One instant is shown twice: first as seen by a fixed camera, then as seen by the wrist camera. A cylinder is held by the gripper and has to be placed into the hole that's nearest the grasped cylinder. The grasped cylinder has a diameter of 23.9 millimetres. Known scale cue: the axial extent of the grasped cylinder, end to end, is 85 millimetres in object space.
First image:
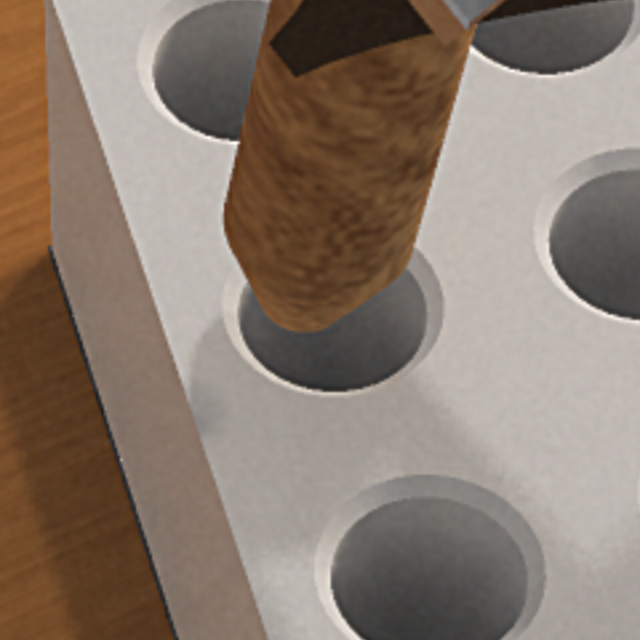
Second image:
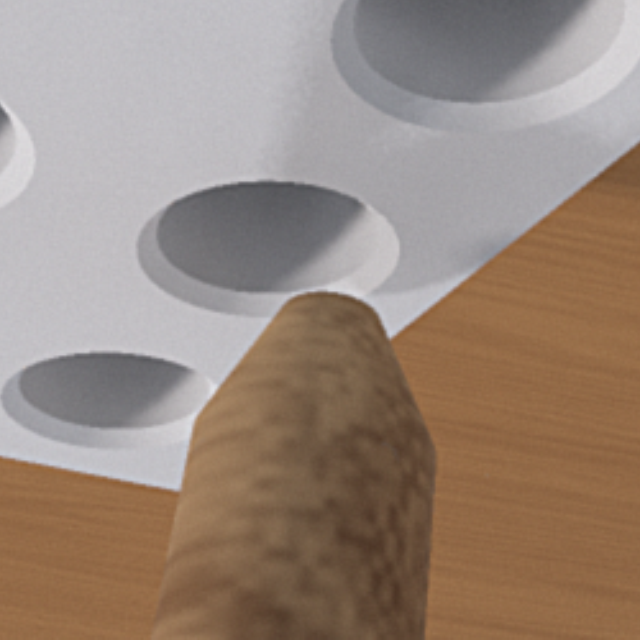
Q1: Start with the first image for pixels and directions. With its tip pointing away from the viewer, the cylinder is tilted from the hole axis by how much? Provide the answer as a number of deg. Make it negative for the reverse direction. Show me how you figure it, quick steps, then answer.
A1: If it were straight, the cylinder would be seen about 36° from end-on
It's seen about 40° from end-on
Its rear end leans 40 - 36 = 4° away from the viewer, so its tip points toward the viewer
Answer: -4
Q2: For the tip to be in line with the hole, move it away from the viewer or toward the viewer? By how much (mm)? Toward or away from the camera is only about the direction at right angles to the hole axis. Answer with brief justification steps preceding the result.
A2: The first image: tip at [300, 299], hole at [333, 305]
The second image: tip at [330, 318], hole at [268, 254]
Let g be the gap along the axis, d the offset away from the first image's camera, and s the offset to the right in the first image
s ≈ -4.1 mm
In the first image it looks 0.5 mm out along the axis: 0.58 g + 0.81 d + 0.01 s = 0.5
In the second image it looks 6.6 mm out along the axis: 0.86 g + 0.35 d - 0.37 s = 6.6
Solving: g = 8.0 mm, d = -5.0 mm
Answer: away, 5.0 mm
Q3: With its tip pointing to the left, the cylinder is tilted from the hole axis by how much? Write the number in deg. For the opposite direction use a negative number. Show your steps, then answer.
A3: Tip at [300, 299]
30 mm back along its center line: [339, 143]
If it were straight, that would be at [307, 154]
The difference has a component of 31.4 px to the right
At about 8.37 px/mm, that's 31.4 / 8.37 = 3.8 mm
Its rear end leans asin(3.8 / 30) = 7° that way, so its tip points to the left
Answer: 7
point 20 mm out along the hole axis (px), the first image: [338, 211]
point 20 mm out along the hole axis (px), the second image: [266, 431]
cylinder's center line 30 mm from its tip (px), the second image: [292, 611]
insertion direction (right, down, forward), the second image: [-0.02, -0.76, 0.64]
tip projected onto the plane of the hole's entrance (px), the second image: [329, 252]
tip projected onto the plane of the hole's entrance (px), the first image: [298, 336]
